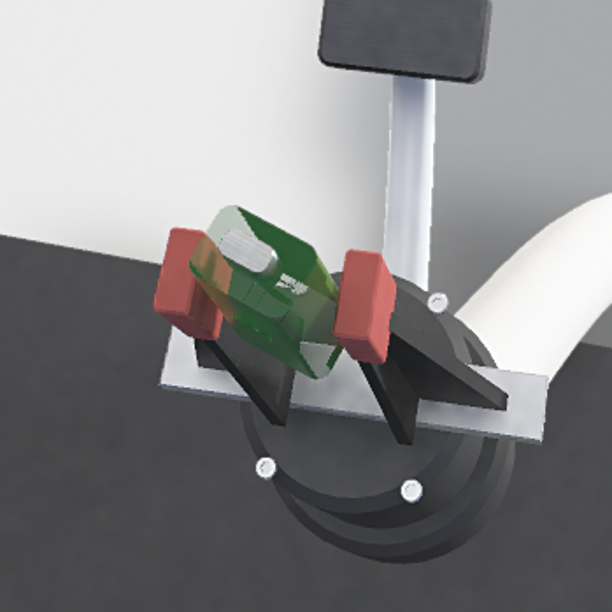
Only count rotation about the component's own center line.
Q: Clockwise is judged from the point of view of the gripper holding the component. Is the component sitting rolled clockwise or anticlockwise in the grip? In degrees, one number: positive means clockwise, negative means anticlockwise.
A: -20.4
